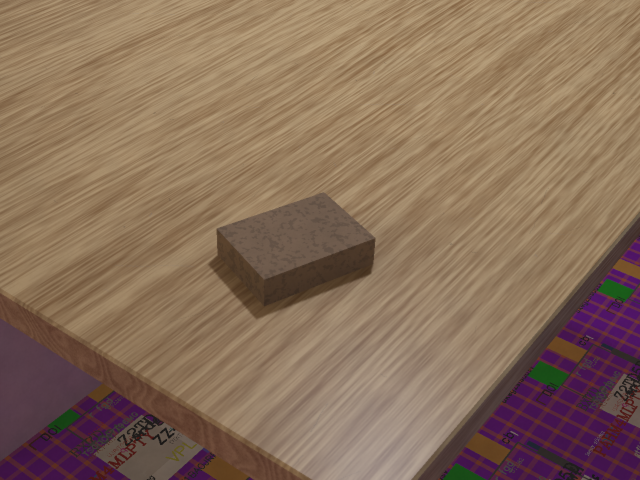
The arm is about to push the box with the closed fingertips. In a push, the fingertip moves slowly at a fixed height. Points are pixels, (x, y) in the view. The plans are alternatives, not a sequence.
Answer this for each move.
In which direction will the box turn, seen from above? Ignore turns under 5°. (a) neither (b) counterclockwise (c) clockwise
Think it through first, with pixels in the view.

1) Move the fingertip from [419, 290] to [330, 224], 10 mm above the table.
Center of mass: [295, 246]
Looking along the push, its line passes 38 mm right of the center of mass.
Pushing on the right turns it counterclockwise.
Answer: b

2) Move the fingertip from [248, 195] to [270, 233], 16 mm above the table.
Center of mass: [295, 246]
Looking along the push, its line passes 14 mm right of the center of mass.
Pushing on the right turns it counterclockwise.
Answer: b
